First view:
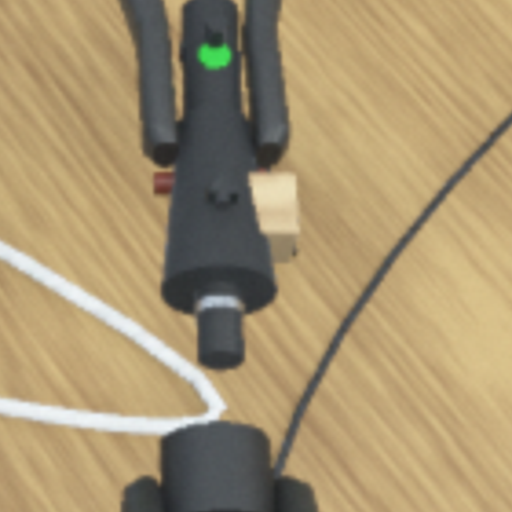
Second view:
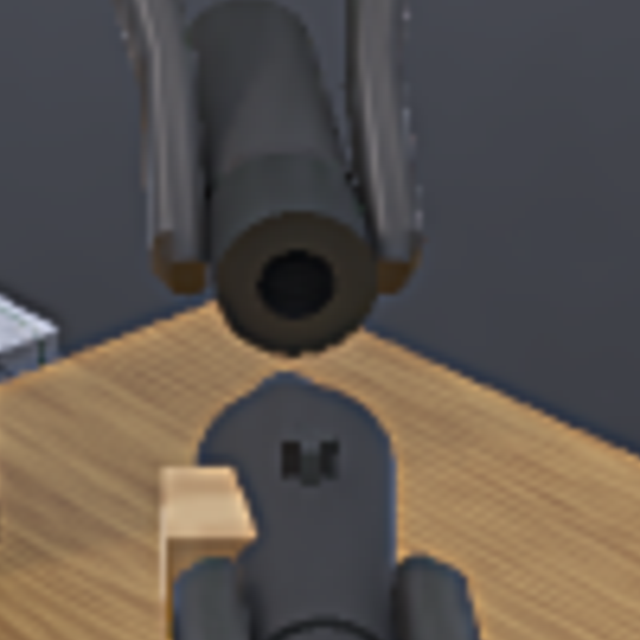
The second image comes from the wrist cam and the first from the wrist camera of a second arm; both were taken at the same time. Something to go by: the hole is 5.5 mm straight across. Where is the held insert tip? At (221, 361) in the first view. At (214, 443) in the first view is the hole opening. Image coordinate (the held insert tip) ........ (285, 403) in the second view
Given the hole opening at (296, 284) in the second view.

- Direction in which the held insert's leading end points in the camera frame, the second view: [0.04, -0.35, 0.94]
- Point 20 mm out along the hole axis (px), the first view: (202, 272)
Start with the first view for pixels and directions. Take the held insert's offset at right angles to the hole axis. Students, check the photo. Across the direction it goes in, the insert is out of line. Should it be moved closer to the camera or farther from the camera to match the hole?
Closer
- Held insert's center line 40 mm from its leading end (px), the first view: (211, 61)
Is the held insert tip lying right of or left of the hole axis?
Right
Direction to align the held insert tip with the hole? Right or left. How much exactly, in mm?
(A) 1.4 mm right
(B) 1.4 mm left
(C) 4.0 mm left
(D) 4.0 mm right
B
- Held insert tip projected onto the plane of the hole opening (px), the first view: (228, 454)
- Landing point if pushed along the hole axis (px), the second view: (269, 324)
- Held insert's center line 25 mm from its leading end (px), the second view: (314, 621)
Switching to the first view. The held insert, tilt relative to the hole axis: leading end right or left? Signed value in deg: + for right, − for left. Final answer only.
-2
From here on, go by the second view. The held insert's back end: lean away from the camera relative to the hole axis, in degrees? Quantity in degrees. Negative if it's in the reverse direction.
0
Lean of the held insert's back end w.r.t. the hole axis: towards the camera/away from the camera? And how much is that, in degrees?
0°
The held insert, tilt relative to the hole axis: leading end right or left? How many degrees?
Right, 2°
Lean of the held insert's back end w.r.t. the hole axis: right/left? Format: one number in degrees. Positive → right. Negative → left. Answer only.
-2
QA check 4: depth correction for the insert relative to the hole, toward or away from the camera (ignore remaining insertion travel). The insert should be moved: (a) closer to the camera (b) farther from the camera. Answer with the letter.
a
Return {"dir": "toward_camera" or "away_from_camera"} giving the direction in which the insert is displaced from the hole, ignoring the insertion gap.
{"dir": "away_from_camera"}
